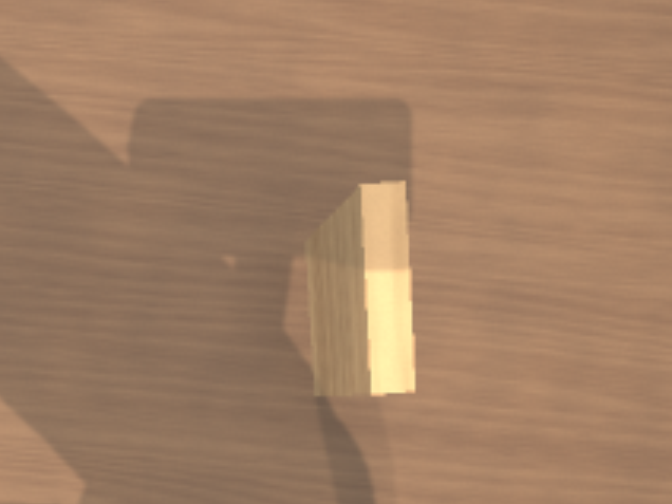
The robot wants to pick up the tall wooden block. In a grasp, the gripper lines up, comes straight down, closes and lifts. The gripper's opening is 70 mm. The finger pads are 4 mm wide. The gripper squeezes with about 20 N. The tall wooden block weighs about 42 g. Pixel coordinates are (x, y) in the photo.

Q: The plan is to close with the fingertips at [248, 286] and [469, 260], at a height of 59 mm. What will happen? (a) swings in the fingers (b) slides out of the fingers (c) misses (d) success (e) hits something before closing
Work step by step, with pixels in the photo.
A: Way in: clear.
The fingers overlap it by 39 mm from their tips.
Width at the pads: 12 mm
Once gripped, the pads press on it head-on.
Weight: about 42 g
Center of mass: [352, 305], 9 mm horizontally from the middle of where it's gripped
The pads can hold that.
Answer: d
